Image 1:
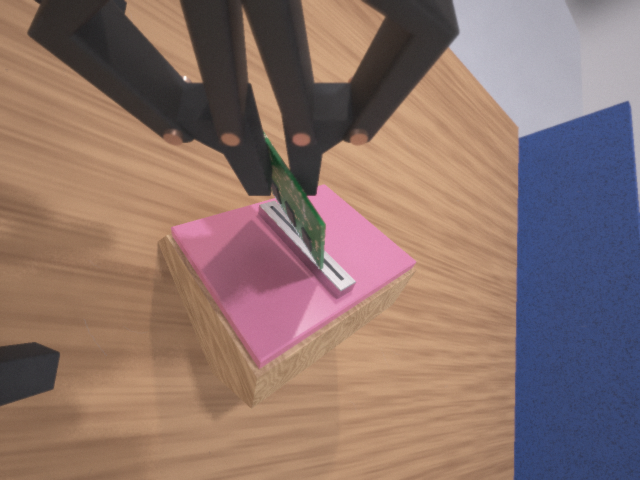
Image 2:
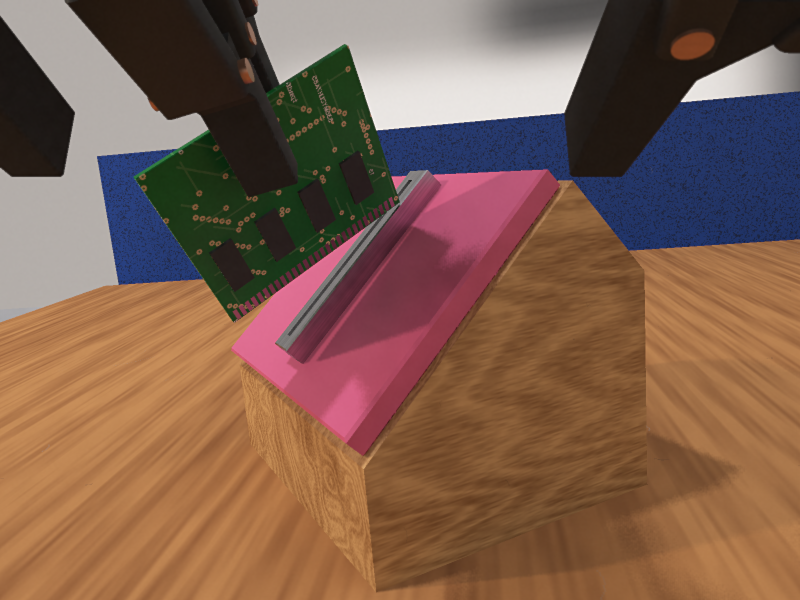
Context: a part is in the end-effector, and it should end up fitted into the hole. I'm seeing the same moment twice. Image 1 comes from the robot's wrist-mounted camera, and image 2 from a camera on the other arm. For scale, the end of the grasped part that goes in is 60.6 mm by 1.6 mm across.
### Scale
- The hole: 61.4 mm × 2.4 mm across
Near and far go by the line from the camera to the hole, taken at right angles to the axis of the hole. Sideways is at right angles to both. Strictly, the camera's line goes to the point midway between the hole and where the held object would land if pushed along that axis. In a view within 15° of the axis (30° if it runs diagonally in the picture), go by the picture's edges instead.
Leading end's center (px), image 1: [290, 219]
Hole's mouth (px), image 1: [303, 239]
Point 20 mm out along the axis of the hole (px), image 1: [311, 209]
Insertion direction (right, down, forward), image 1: [-0.22, 0.70, 0.68]
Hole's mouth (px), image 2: [351, 255]
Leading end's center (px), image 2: [319, 259]
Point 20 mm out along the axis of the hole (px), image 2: [304, 211]
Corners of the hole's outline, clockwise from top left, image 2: [408, 180], [411, 180], [290, 335], [287, 333]
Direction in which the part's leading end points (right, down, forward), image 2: [0.25, 0.64, 0.73]
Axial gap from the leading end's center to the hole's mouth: 8.7 mm
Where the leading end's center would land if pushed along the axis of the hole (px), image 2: [340, 278]
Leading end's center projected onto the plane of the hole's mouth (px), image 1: [288, 232]

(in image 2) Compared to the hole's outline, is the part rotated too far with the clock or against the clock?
with

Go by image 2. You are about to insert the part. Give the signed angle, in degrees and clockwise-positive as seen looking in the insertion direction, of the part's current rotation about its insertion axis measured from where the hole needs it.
+6°

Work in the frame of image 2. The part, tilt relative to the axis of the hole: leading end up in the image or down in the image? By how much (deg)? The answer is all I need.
17° down

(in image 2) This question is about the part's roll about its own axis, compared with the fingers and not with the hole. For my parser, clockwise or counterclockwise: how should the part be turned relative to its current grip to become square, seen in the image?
clockwise

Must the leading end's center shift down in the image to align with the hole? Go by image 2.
No

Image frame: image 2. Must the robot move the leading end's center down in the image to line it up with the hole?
No

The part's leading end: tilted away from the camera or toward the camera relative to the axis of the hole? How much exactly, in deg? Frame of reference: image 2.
24° away

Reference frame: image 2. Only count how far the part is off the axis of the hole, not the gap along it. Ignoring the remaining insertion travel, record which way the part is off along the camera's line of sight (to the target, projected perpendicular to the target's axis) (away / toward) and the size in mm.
Toward, 5.8 mm

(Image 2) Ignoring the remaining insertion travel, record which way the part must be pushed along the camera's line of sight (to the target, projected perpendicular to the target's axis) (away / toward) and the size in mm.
Away, 5.8 mm
